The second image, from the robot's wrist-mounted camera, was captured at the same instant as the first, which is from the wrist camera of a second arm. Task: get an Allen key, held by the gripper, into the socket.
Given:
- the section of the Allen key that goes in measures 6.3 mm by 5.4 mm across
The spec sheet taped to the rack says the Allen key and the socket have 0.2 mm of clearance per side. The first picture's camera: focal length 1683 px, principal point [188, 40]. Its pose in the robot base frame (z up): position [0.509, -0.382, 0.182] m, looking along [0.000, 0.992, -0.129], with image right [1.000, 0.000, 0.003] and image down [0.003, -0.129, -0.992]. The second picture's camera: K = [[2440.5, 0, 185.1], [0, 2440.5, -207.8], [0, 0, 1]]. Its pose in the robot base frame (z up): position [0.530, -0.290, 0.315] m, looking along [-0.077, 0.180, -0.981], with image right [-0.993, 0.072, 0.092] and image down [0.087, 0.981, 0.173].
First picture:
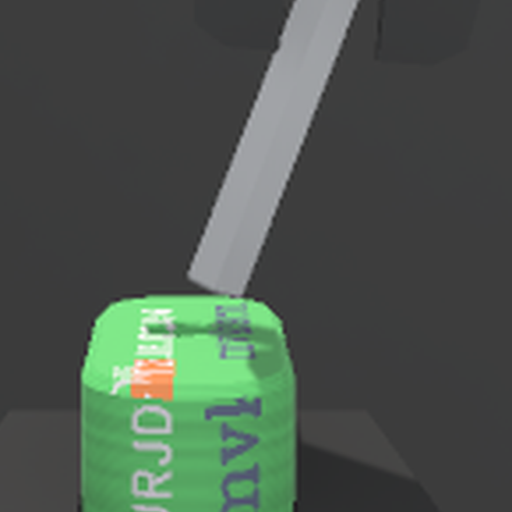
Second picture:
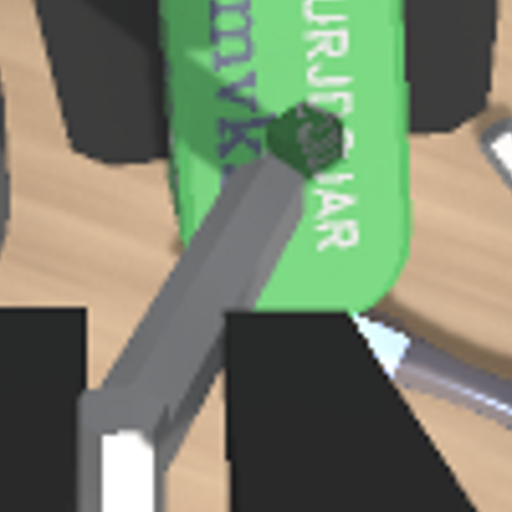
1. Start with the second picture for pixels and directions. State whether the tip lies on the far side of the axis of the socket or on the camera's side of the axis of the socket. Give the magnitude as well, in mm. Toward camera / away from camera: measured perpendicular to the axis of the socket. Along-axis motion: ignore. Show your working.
The second picture: tip at [270, 189], socket at [305, 142]
The first picture: tip at [213, 287], socket at [178, 328]
Let g be the gap along the axis, d the offset away from the second picture's camera, and s the offset to the right in the second picture
s ≈ -3.7 mm
In the second picture it looks 2.4 mm out along the axis: 0.42 g + 0.91 d + 0.02 s = 2.4
In the first picture it looks 3.8 mm out along the axis: 0.98 g + 0.2 d - 0.05 s = 3.8
Solving: g = 3.5 mm, d = 1.1 mm
=> Far side, 1.1 mm
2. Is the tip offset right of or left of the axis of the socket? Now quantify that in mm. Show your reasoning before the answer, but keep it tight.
Tip at [270, 189], socket at [305, 142]
Gap along the axis ≈ 3.5 mm
Pushed straight in, it lands at [264, 170]
Its miss has a component of 48.4 px left
Scale that way ≈ 12.91 px/mm
Offset = 48.4 / 12.91 = 3.7 mm
=> Left, 3.7 mm
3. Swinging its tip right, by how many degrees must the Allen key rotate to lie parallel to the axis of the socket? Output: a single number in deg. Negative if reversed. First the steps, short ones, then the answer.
Tip at [270, 189]
30 mm back along its center line: [160, 380]
If it were straight, that would be at [332, 381]
The difference has a component of 162.7 px left
At about 15.5 px/mm, that's 162.7 / 15.5 = 10.5 mm
Its back end leans asin(10.5 / 30) = 20° that way, so its tip points right
=> -20
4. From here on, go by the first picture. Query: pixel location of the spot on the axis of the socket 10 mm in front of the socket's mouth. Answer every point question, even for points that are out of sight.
[178, 221]
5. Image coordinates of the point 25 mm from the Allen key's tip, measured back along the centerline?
[310, 41]
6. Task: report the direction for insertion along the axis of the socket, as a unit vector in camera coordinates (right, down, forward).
[0.00, 1.00, 0.04]
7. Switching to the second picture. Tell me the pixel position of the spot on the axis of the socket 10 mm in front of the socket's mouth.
[325, 195]
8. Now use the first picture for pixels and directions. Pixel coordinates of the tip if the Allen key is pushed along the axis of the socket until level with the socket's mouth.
[213, 323]
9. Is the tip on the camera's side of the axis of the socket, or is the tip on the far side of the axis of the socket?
Far side
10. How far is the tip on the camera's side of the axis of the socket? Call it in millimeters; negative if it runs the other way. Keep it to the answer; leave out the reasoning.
-2.0
